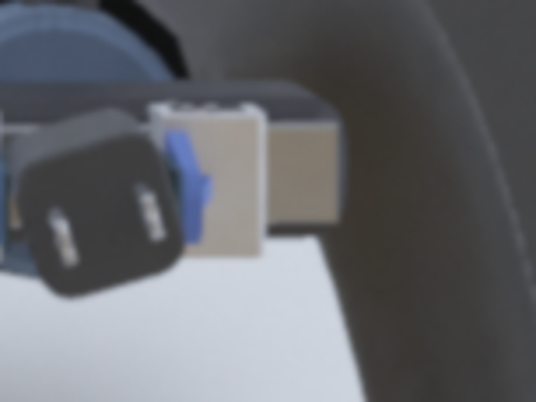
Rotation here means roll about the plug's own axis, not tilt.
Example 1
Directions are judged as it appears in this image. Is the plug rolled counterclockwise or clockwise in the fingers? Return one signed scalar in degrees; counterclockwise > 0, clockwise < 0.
+15.6
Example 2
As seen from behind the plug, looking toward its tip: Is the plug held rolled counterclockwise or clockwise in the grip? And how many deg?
15.6° clockwise
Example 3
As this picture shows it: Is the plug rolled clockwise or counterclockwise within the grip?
counterclockwise
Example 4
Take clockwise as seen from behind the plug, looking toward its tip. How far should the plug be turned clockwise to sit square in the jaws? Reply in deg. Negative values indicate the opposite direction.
-15.6
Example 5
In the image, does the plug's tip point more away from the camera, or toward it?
toward
